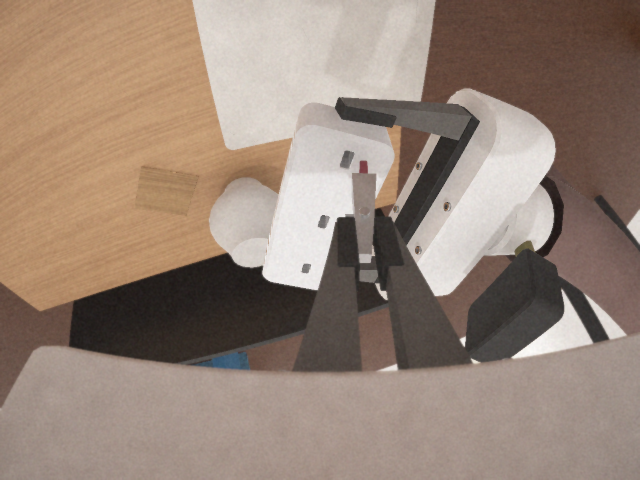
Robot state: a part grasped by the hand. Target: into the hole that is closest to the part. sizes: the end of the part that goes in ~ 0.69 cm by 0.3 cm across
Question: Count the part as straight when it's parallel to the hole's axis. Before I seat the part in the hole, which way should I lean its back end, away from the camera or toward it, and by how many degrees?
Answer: Toward the camera, by 10 degrees.
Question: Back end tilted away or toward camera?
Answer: away
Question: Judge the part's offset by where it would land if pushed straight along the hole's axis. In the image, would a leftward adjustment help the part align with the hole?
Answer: Yes
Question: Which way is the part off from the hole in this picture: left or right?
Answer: right
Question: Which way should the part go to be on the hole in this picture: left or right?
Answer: left
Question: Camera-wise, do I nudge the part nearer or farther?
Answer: nearer
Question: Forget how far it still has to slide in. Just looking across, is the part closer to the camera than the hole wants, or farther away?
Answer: farther away
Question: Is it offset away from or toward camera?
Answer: Away
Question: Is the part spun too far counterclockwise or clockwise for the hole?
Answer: Counterclockwise
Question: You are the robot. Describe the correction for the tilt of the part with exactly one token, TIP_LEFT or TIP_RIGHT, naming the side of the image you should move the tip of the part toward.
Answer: TIP_LEFT
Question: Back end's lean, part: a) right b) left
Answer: b
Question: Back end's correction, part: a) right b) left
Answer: a
